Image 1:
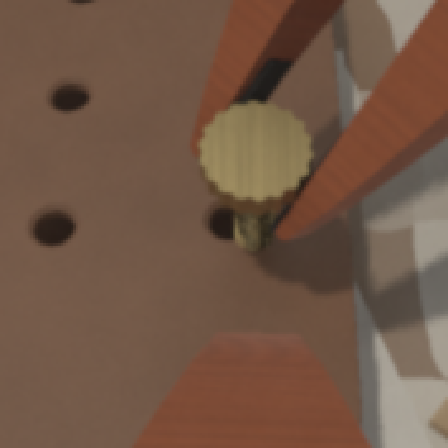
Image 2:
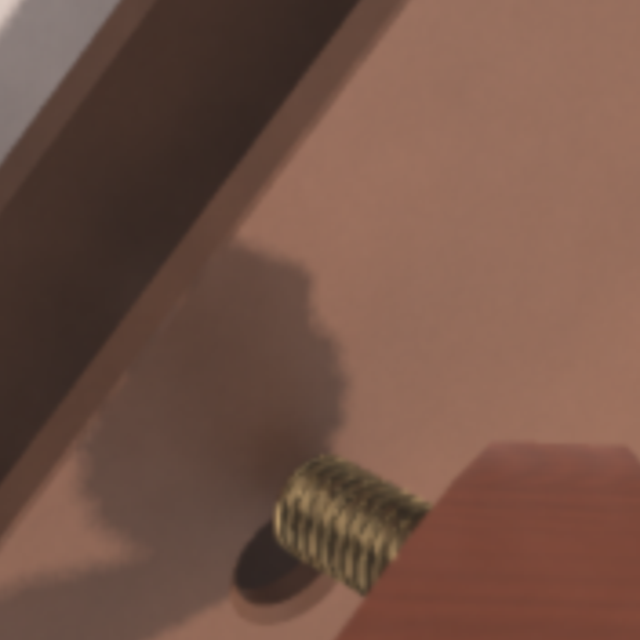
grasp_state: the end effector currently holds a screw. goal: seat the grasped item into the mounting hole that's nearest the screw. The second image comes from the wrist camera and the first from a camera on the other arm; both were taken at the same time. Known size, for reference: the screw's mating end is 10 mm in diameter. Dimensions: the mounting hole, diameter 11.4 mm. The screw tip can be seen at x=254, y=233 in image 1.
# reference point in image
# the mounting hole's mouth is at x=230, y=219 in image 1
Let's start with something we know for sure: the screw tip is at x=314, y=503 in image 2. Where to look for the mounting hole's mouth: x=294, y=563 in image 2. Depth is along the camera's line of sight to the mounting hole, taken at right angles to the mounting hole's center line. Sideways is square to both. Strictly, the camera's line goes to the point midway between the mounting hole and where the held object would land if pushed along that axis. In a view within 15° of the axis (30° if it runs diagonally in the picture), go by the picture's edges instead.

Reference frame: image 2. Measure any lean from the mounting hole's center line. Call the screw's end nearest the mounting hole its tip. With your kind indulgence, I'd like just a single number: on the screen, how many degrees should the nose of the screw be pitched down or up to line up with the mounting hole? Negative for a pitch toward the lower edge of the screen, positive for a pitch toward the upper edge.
+10°
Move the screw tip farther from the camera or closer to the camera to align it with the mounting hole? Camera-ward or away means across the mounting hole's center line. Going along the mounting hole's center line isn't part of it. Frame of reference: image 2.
Farther
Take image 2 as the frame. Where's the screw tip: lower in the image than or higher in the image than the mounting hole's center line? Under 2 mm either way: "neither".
Higher
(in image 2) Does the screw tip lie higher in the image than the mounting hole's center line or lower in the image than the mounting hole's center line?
Higher
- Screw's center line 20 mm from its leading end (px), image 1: x=255, y=198
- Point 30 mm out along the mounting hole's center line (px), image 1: x=224, y=143
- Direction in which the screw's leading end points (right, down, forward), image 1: [0.01, 0.30, 0.95]
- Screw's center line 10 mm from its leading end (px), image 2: x=389, y=545
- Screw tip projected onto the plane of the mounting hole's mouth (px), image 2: x=296, y=486
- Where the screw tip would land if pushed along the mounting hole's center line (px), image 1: x=255, y=240
